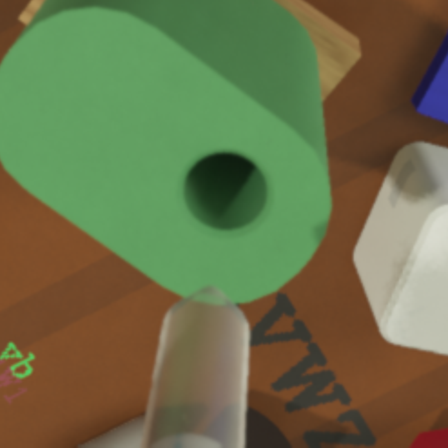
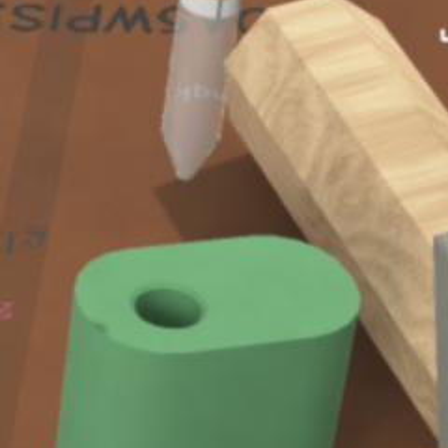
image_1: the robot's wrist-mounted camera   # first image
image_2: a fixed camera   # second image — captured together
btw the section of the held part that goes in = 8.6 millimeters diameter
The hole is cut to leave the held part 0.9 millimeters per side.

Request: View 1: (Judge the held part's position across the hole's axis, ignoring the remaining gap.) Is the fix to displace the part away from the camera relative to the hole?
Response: No
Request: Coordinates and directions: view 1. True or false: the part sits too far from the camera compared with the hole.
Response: True
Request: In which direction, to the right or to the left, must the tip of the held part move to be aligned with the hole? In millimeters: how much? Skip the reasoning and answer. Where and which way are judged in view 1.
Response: Right, 0.5 mm
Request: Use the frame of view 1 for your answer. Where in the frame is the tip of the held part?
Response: (210, 294)
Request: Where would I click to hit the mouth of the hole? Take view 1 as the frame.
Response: (225, 194)
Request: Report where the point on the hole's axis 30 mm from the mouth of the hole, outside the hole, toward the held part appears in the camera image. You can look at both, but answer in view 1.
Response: (212, 318)
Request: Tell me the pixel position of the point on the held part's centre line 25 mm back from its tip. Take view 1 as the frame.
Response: (193, 438)
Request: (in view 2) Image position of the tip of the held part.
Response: (184, 175)
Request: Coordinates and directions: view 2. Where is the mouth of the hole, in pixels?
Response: (168, 305)
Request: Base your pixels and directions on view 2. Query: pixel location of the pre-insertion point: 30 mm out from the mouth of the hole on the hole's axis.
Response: (191, 146)
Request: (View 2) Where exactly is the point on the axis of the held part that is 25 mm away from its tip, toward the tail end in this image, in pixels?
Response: (204, 35)
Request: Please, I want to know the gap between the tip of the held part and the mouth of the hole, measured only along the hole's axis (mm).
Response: 24.0 mm
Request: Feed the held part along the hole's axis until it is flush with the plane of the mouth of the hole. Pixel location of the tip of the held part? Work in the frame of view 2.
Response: (166, 301)
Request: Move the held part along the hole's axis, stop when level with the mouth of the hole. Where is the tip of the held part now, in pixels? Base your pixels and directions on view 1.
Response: (220, 198)
